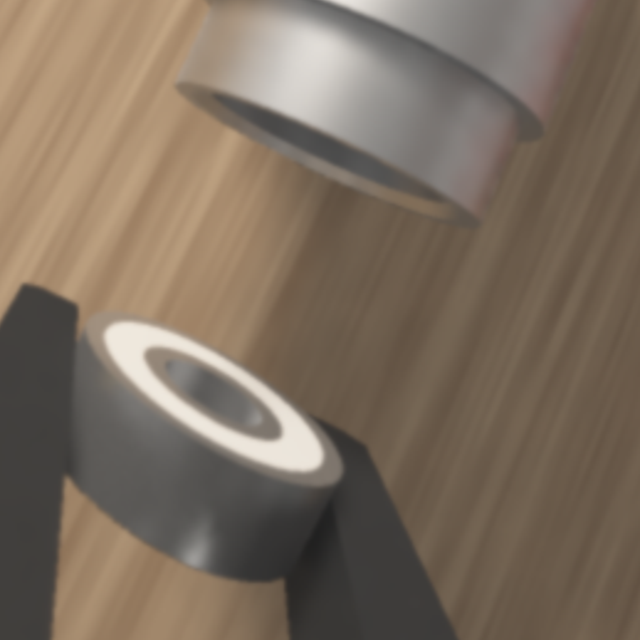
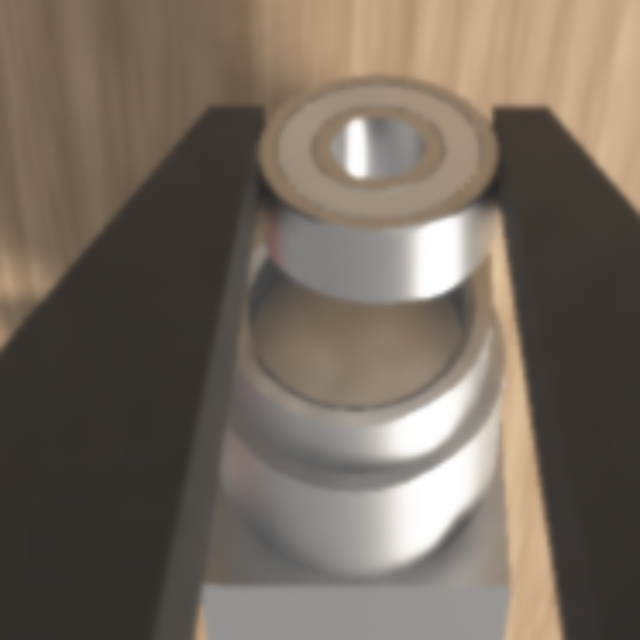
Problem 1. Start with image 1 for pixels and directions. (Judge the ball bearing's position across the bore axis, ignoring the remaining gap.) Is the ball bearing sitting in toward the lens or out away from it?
in

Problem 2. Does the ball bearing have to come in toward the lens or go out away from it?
out

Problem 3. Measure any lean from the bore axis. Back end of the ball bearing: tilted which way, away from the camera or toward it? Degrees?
Away from the camera, 12°

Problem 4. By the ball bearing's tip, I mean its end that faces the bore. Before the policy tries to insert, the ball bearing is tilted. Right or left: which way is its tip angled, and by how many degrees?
Right, 4 degrees
